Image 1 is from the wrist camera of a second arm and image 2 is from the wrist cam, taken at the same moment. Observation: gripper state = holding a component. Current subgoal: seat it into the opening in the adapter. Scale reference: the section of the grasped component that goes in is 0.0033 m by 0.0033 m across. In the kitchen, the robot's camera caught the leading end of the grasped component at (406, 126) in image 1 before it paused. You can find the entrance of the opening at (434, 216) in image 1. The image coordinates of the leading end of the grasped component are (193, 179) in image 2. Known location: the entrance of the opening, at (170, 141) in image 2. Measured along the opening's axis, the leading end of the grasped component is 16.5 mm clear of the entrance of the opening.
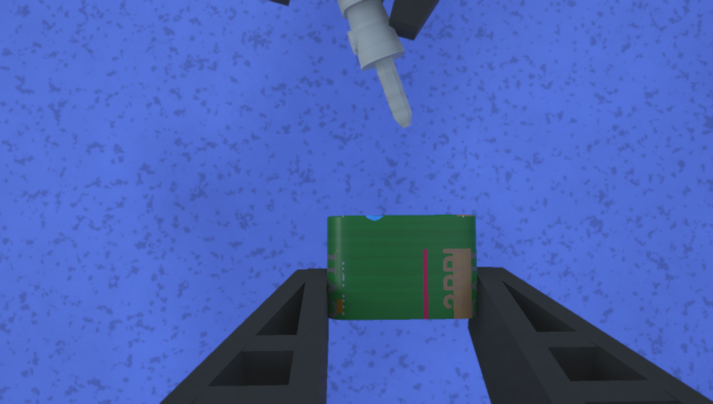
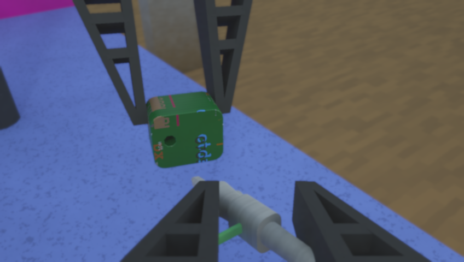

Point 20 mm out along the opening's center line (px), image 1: (432, 101)
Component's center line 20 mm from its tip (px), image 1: (368, 21)
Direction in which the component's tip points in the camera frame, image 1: [0.35, 0.94, 0.07]
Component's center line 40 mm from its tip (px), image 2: (289, 247)
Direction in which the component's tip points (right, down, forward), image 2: [-0.60, -0.28, 0.75]
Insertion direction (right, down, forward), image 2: [-0.30, -0.46, 0.84]
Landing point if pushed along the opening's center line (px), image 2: (182, 151)
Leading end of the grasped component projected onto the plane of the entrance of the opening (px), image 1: (408, 217)
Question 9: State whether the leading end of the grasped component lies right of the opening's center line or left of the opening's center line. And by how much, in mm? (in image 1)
Left, 4.5 mm
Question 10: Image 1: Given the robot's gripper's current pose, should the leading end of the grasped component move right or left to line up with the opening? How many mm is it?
Right, 4.5 mm
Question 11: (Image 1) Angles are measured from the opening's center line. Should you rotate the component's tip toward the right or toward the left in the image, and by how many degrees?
Toward the left, 19°
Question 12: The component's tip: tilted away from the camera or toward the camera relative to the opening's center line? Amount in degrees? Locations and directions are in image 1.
Away, 10 deg
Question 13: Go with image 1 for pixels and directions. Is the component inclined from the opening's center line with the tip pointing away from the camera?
Yes
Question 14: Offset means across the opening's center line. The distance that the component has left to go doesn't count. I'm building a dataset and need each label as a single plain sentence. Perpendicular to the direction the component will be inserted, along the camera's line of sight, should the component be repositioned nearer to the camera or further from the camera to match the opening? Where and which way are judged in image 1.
It should be repositioned nearer to the camera.
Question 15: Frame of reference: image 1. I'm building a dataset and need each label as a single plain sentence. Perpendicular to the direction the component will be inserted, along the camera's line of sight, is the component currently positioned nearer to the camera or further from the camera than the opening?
It is positioned further from the camera.
